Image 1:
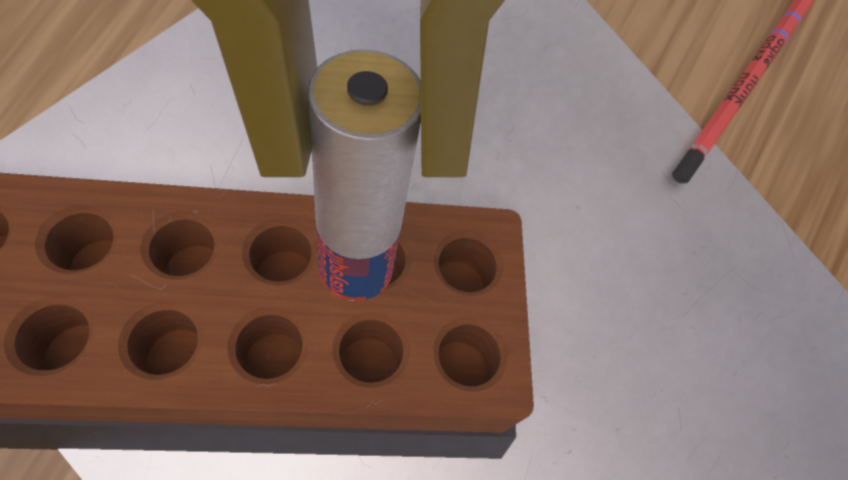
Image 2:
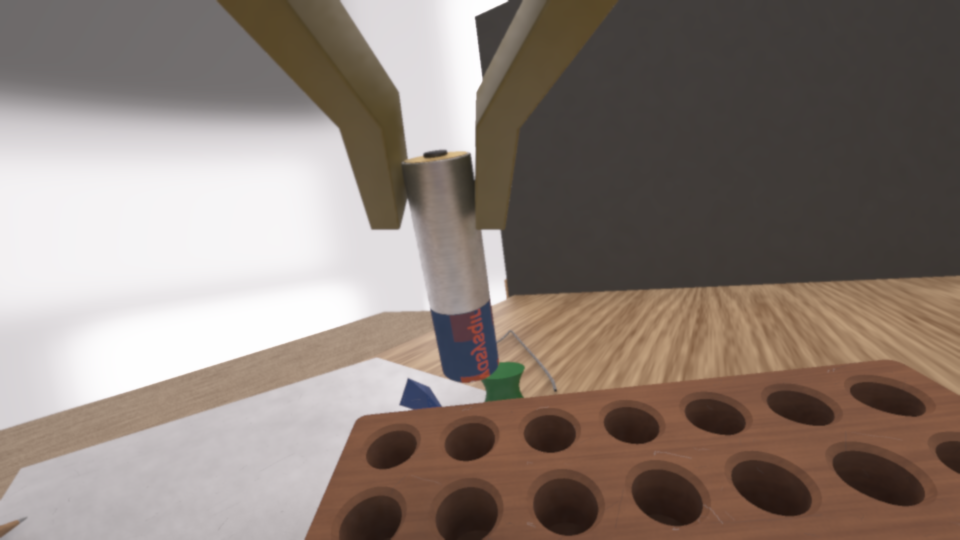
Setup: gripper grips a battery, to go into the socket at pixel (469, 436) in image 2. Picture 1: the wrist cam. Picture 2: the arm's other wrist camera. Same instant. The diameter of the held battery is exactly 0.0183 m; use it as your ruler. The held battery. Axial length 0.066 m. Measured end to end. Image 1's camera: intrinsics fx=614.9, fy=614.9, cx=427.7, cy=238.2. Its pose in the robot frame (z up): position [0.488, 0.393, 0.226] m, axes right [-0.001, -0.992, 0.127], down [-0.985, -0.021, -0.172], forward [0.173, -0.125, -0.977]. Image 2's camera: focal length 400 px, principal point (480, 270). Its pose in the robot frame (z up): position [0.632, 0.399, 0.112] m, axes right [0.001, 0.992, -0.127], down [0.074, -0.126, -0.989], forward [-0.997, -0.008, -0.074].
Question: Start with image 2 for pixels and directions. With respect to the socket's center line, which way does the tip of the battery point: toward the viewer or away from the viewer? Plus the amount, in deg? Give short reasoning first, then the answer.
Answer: If it were straight, the battery would be seen about 57° from end-on
It's seen about 55° from end-on
Its tail end leans 57 - 55 = 2° toward the viewer, so its tip points away from the viewer
Answer: away, 2 degrees

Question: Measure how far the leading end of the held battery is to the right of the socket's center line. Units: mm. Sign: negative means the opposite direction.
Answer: 4.8

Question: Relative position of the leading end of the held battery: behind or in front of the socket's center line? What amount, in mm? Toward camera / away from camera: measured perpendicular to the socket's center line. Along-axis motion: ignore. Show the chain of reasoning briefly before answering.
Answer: Image 2: tip at (470, 365), socket at (469, 436)
Image 1: tip at (356, 267), socket at (371, 348)
Let g be the gap along the axis, d the offset away from image 2's camera, and s the offset to the right in image 2
s ≈ 4.8 mm
In image 2 it looks 20.6 mm out along the axis: 0.74 g + 0.67 d - 0.01 s = 20.6
In image 1 it looks 18.9 mm out along the axis: 0.27 g - 0.93 d - 0.27 s = 18.9
Solving: g = 37.7 mm, d = -10.8 mm
Answer: in front, 10.8 mm
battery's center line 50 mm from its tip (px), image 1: (363, 147)
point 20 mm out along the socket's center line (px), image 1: (375, 328)
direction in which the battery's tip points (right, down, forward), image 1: [-0.13, 0.47, 0.88]
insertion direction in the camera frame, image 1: [-0.13, 0.43, 0.89]
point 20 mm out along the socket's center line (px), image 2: (461, 392)
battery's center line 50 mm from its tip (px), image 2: (445, 213)
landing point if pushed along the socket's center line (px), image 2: (485, 456)
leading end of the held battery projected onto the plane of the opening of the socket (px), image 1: (352, 315)
